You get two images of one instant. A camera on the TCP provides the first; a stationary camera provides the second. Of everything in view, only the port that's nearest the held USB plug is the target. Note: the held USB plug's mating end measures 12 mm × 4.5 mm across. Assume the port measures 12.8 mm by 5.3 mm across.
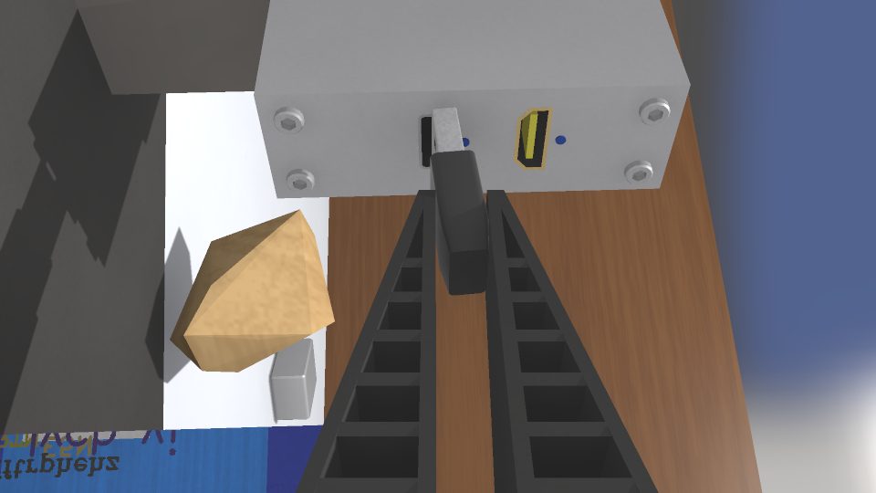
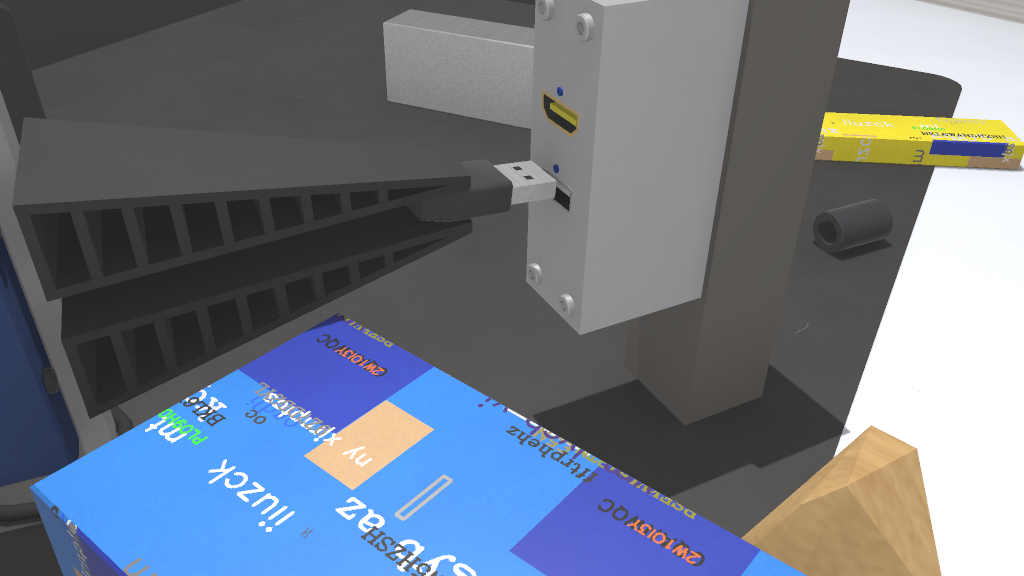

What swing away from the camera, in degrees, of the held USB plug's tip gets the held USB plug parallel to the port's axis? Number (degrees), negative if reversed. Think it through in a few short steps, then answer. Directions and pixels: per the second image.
Tip at (543, 178)
20 mm back along its center line: (466, 189)
If it were straight, that would be at (465, 196)
The difference has a component of 1.6 px closer to the camera
At about 1.71 px/mm, that's 1.6 / 1.71 = 0.9 mm
Its tail end leans asin(0.9 / 20) = 3° that way, so its tip points farther from the camera
So: -3
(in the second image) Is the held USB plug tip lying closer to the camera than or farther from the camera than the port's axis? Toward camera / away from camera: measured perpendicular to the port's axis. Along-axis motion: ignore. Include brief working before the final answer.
The second image: tip at (543, 178), port at (555, 189)
The first image: tip at (443, 132), port at (435, 142)
Let g be the gap along the axis, d the offset away from the second image's camera, and s the offset downward in the second image
s ≈ -3.1 mm
In the second image it looks 2.3 mm out along the axis: 0.88 g + 0.47 d = 2.3
In the first image it looks -1.8 mm out along the axis: 0.68 g - 0.65 d + 0.35 s = -1.8
Solving: g = 1.3 mm, d = 2.5 mm
So: farther
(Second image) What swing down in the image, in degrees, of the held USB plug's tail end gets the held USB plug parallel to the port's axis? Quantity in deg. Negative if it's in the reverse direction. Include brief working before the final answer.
Tip at (543, 178)
20 mm back along its center line: (466, 189)
If it were straight, that would be at (465, 196)
The difference has a component of 6.1 px up in the image
At about 4.51 px/mm, that's 6.1 / 4.51 = 1.4 mm
Its tail end leans asin(1.4 / 20) = 4° that way, so its tip points down in the image
So: 4
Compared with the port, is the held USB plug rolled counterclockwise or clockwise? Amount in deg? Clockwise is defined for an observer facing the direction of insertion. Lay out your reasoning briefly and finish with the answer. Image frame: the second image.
Across its tip, its midline runs from (542, 187) to (544, 170)
Matched to the port, that would run from (542, 187) to (544, 170)
So it's rolled about 0°
So: 0°
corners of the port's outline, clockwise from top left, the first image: (420, 116), (449, 116), (449, 166), (422, 166)
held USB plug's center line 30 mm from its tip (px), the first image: (465, 257)
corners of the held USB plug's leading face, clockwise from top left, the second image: (531, 159), (557, 180), (555, 198), (529, 177)
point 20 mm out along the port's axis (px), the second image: (478, 207)
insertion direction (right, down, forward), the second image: [0.88, -0.24, 0.40]
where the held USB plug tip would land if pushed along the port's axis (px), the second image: (548, 177)
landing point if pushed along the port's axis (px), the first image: (443, 127)
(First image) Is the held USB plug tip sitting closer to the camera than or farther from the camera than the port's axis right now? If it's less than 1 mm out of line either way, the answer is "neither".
closer
